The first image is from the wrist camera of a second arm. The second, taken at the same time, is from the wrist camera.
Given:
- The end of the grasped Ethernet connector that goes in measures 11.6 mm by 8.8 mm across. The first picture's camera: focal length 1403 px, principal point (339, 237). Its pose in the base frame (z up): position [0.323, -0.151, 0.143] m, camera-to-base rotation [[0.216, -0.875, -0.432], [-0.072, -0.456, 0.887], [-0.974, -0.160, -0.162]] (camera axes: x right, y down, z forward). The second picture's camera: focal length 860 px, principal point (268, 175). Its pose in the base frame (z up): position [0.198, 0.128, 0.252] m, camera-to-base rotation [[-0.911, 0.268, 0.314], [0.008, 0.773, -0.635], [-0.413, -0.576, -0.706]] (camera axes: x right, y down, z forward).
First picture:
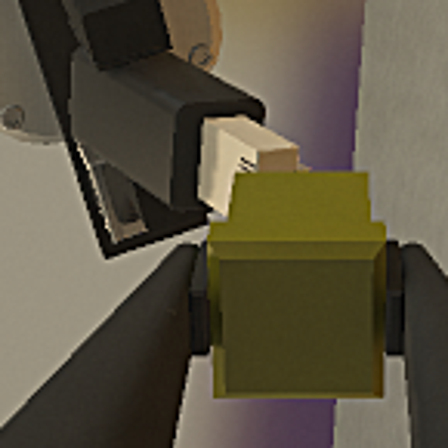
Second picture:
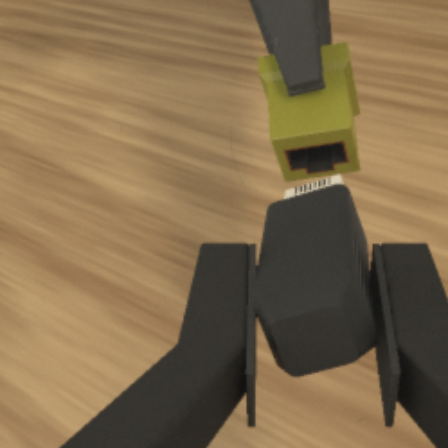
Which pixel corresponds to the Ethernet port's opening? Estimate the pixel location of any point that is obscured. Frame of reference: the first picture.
(302, 233)
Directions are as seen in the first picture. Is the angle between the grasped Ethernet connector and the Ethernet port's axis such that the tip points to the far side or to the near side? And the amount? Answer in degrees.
Near side, 5°
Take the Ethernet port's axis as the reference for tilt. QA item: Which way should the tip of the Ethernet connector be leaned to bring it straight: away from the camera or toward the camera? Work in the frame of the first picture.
The tip should be leaned 5° away from the camera.
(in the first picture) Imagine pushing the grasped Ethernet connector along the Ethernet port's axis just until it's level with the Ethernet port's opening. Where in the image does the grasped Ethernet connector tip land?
(270, 232)
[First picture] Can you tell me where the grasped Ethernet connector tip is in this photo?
(275, 190)
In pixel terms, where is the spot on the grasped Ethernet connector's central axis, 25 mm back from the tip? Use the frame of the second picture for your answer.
(316, 250)
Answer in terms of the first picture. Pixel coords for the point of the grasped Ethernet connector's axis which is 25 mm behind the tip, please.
(186, 135)
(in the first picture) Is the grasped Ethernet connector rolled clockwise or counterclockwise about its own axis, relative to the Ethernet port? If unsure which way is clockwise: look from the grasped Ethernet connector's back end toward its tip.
Counterclockwise
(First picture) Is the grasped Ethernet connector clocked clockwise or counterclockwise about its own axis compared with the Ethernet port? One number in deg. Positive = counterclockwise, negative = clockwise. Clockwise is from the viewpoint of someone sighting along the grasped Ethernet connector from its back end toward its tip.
8
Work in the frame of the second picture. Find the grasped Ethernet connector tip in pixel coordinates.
(317, 196)
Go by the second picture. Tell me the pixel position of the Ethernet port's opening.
(316, 156)
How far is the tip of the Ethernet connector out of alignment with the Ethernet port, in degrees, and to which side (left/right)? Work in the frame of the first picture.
34 degrees, right
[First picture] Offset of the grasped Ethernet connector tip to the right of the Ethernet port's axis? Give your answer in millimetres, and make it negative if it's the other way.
-4.0
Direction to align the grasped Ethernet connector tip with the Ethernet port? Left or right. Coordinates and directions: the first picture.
Right
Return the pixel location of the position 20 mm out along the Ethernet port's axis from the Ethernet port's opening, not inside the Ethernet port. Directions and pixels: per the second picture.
(323, 235)
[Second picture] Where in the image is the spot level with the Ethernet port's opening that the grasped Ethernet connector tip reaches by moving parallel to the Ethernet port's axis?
(313, 145)
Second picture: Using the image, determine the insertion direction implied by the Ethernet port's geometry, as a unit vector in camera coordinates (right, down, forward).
[-0.04, -0.81, 0.58]
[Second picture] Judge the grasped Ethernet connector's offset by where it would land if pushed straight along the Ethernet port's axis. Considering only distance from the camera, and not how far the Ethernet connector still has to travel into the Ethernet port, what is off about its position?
It is too close to the camera
